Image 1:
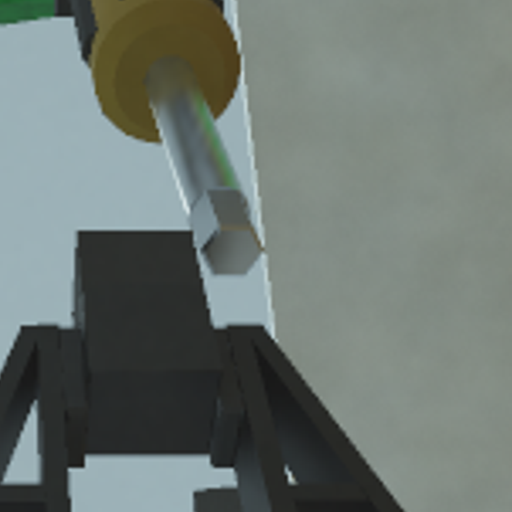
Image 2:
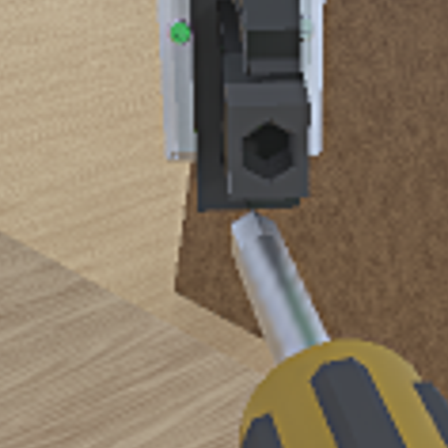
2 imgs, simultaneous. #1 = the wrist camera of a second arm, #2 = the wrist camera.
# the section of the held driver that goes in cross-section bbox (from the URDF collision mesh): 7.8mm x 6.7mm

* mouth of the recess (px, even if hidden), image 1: (130, 273)
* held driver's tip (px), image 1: (232, 252)
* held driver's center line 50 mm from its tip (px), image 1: (176, 98)
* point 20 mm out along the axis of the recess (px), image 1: (117, 186)
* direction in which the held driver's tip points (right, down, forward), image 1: [0.02, 0.60, -0.80]
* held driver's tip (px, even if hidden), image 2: (252, 235)
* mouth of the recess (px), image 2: (269, 153)
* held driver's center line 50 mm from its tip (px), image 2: (317, 388)
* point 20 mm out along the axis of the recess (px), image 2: (278, 205)
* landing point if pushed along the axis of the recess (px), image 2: (252, 233)
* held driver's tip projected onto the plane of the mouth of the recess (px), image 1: (233, 255)

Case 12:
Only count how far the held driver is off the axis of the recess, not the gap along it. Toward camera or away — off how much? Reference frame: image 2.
11.4 mm away from the camera.

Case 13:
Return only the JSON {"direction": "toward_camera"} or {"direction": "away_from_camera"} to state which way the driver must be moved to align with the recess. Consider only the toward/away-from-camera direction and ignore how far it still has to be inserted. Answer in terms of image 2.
{"direction": "toward_camera"}
